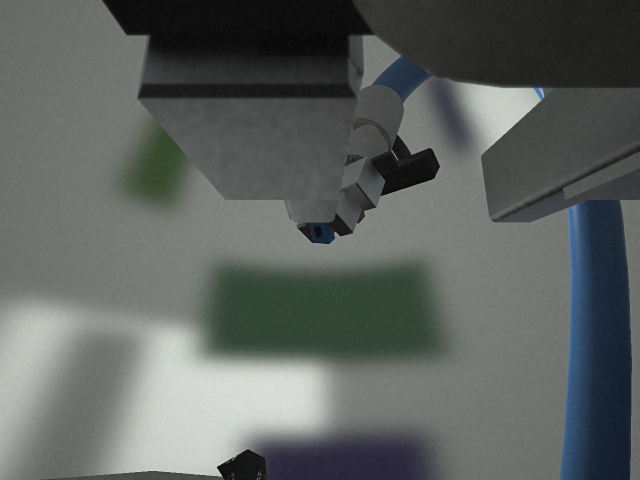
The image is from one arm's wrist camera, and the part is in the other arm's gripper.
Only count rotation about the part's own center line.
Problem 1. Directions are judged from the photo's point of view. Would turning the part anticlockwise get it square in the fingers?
yes
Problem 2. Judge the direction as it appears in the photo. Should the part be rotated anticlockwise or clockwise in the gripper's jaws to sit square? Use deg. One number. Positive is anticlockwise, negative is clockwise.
15.7
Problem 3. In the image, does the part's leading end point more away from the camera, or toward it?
toward
